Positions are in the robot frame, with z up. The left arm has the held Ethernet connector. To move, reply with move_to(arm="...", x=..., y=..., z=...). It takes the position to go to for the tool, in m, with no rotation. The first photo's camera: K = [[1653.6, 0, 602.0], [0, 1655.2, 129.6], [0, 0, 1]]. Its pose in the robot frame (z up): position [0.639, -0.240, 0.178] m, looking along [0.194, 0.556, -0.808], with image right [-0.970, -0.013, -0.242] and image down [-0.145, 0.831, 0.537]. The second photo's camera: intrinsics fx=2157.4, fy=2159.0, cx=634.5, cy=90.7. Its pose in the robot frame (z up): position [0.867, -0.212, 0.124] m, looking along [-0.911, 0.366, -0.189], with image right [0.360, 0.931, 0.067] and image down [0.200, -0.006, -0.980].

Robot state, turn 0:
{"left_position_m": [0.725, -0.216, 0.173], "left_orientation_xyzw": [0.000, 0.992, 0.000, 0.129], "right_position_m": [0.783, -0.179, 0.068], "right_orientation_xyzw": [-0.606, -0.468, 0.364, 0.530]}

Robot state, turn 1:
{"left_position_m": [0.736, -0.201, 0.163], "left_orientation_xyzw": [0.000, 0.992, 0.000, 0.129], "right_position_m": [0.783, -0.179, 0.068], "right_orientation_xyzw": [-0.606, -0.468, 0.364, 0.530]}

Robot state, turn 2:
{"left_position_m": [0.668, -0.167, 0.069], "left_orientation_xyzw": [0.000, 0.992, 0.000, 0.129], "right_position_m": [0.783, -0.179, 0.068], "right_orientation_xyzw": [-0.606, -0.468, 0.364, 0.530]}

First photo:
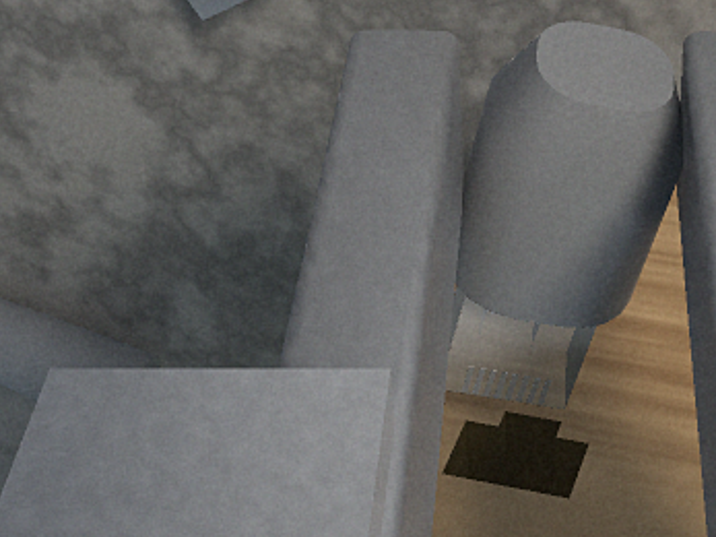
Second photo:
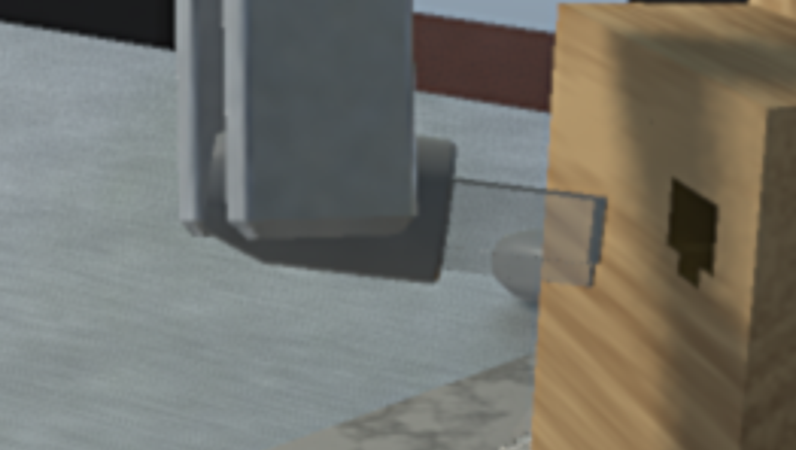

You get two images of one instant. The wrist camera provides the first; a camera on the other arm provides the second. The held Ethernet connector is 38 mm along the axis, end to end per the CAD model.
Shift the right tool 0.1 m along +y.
move_to(arm="right", x=0.783, y=-0.079, z=0.068)
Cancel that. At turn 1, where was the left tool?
[0.736, -0.201, 0.163]
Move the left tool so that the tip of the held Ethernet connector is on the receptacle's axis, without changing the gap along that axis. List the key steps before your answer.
Now at [0.668, -0.167, 0.069]
Move by [-0.001, 0.000, 0.000]
x: 0.668 - 0.001 = 0.667
y: -0.167 + 0.000 = -0.167
z: 0.069 + 0.000 = 0.069
=> move_to(arm="left", x=0.667, y=-0.167, z=0.069)
